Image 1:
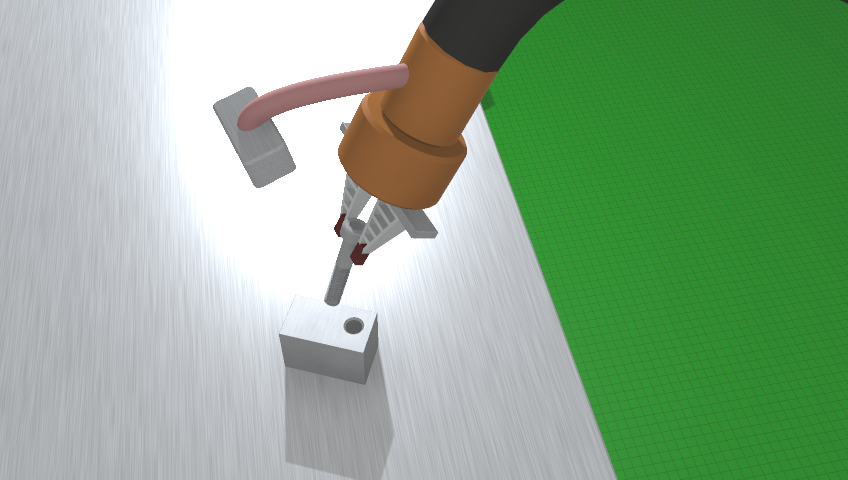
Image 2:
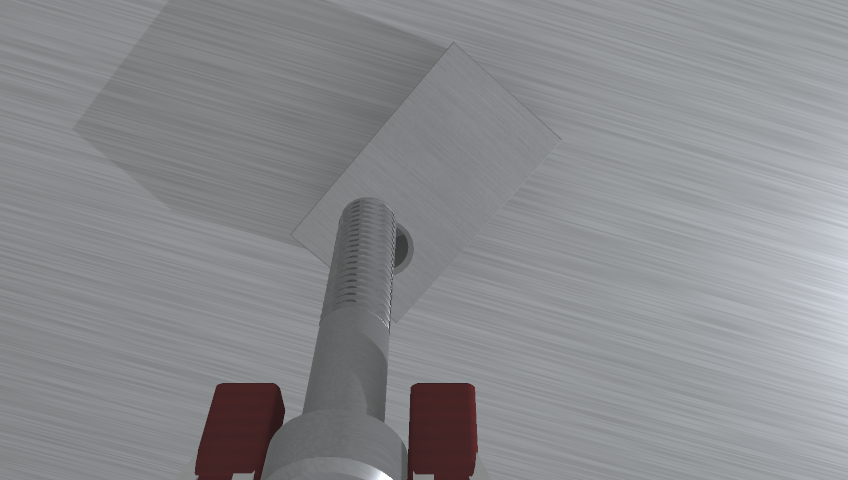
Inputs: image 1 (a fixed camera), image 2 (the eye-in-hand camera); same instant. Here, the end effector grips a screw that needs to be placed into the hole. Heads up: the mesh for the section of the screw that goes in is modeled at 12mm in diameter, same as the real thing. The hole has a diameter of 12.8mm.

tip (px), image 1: x=331, y=300
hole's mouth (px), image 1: x=353, y=325
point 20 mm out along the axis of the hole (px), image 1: x=352, y=310
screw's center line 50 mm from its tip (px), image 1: x=348, y=250
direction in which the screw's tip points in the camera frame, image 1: [-0.29, 0.73, 0.61]
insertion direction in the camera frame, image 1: [-0.02, 0.64, 0.77]
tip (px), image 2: x=368, y=220
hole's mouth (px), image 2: x=384, y=248
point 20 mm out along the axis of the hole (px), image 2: x=378, y=266
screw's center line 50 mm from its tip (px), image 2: x=347, y=385
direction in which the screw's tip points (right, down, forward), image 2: [-0.01, -0.51, 0.86]
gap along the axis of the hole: 42.0 mm
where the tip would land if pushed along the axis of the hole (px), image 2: x=383, y=191
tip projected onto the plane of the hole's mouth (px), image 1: x=334, y=333

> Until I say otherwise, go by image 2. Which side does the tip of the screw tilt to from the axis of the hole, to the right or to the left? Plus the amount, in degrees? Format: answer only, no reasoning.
left, 1 deg

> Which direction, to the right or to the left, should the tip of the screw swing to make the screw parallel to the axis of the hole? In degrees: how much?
right, 1 deg

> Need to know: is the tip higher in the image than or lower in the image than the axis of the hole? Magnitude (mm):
higher, 15.6 mm

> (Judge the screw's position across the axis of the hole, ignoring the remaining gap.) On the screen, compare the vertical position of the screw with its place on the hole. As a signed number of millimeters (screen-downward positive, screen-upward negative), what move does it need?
+15.6 mm

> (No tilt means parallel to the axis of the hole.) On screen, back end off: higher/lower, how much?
Lower, 19°
